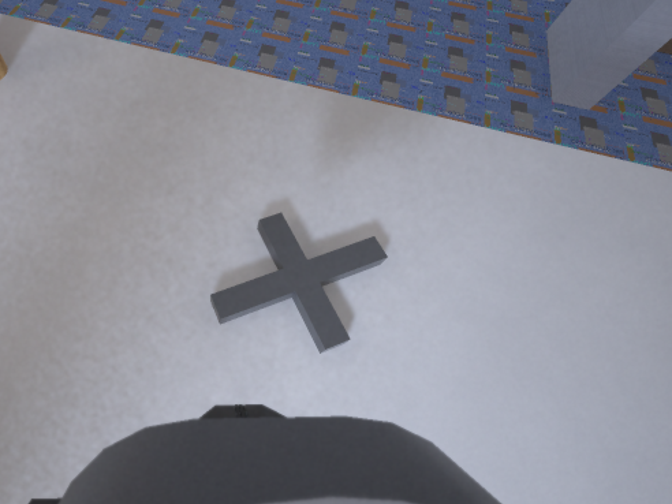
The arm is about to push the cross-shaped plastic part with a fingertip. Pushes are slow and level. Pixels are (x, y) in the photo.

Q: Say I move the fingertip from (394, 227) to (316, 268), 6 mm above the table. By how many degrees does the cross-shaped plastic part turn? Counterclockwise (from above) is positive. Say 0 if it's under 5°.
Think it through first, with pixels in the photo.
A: In the photo, it goes mostly left.
The center of mass is at (299, 278).
The push's line passes through the center of mass.
Pushing left, through the center of mass, slides it with almost no turn.
Answer: 0
